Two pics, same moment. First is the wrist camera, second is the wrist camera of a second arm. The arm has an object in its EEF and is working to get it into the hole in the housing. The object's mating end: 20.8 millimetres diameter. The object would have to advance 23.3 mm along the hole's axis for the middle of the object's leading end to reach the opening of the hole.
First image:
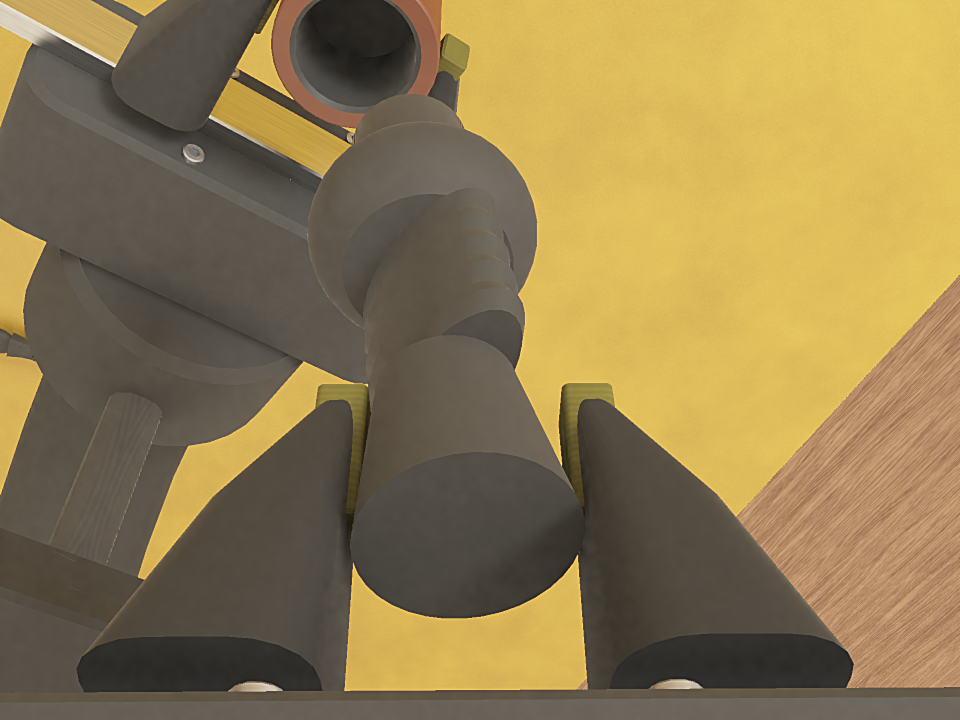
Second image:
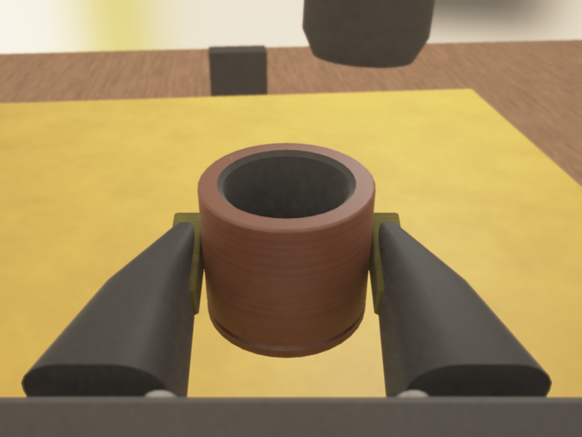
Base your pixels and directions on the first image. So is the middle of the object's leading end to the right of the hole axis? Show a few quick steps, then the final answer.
Leading end at [409, 139], hole at [355, 53]
Gap along the axis ≈ 23.3 mm
Pushed straight in, it lands at [413, 82]
Its miss has a component of 61.3 px to the right
Scale that way ≈ 5.11 px/mm
Offset = 61.3 / 5.11 = 12.0 mm
Answer: yes
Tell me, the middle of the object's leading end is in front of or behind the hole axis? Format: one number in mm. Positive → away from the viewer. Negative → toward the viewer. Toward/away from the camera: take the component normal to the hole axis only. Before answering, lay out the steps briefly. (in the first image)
The first image: leading end at [409, 139], hole at [355, 53]
The second image: leading end at [362, 56], hole at [286, 181]
Let g be the gap along the axis, d the offset away from the first image's camera, and s the offset to the right in the first image
s ≈ 12.0 mm
In the first image it looks 12.7 mm out along the axis: 0.41 g + 0.91 d - 0.06 s = 12.7
In the second image it looks 20.7 mm out along the axis: 0.87 g - 0.45 d + 0.19 s = 20.7
Solving: g = 23.4 mm, d = 4.2 mm
Answer: 4.2
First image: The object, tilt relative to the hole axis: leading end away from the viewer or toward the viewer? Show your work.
Leading end at [409, 139]
50 mm back along its center line: [430, 287]
If it were straight, that would be at [395, 306]
The difference has a component of 21.9 px toward the viewer
At about 5.54 px/mm, that's 21.9 / 5.54 = 4.0 mm
Its back end leans asin(4.0 / 50) = 5° that way, so its leading end points away from the viewer
Answer: away
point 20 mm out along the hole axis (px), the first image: [347, 100]
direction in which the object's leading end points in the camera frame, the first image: [-0.11, -0.59, 0.80]
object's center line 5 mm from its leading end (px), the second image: [366, 25]
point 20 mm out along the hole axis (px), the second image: [286, 77]
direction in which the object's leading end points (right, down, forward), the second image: [-0.05, 0.89, 0.45]
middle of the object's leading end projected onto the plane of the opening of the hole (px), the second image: [354, 178]
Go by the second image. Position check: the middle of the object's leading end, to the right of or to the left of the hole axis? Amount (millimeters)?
right, 12.6 mm
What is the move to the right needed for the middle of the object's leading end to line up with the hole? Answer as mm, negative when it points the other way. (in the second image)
-12.6
